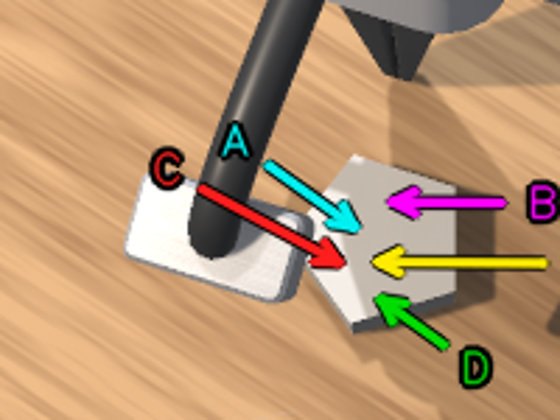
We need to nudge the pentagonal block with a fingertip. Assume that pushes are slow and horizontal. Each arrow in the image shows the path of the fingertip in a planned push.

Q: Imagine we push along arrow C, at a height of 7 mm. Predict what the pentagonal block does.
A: It slides, and turns counterclockwise by about 25° (seen from above).
